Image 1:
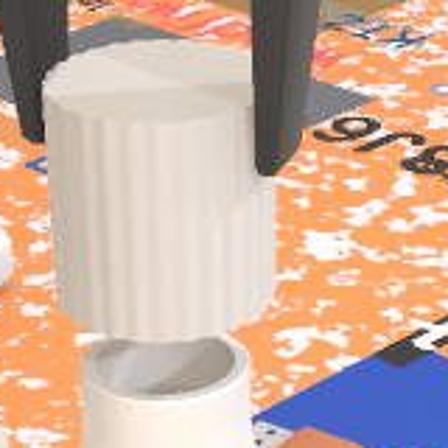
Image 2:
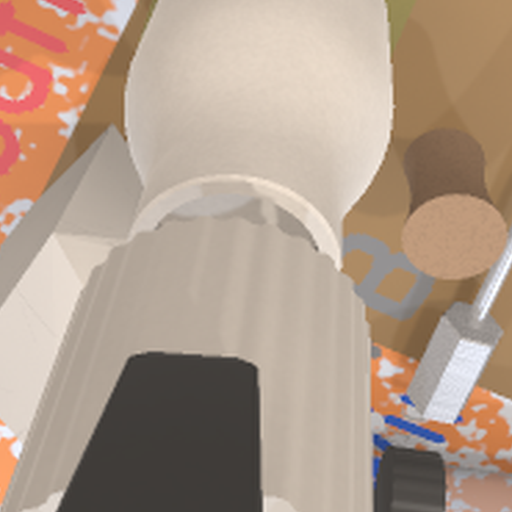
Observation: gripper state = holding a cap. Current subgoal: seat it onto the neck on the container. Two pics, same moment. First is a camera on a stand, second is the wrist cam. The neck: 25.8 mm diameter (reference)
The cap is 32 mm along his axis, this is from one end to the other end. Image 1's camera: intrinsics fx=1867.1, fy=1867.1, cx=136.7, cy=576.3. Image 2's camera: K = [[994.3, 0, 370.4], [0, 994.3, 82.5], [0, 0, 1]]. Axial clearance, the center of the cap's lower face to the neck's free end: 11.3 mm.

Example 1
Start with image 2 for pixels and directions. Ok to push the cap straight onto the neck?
Yes. It's lined up and straight, so guide it straight on.

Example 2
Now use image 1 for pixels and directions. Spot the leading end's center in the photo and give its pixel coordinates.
[165, 291]

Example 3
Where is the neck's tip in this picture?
[165, 359]

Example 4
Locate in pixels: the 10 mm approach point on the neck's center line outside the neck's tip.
[163, 299]

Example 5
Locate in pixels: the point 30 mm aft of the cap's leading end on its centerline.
[159, 93]

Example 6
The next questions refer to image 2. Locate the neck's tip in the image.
[233, 266]

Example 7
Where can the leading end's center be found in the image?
[223, 335]

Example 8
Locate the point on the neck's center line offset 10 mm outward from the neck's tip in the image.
[223, 324]

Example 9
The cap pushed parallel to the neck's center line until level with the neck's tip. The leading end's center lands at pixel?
[234, 269]

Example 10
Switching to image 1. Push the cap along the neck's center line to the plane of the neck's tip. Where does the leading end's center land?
[167, 359]

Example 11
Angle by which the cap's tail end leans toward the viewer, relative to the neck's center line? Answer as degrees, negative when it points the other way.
0
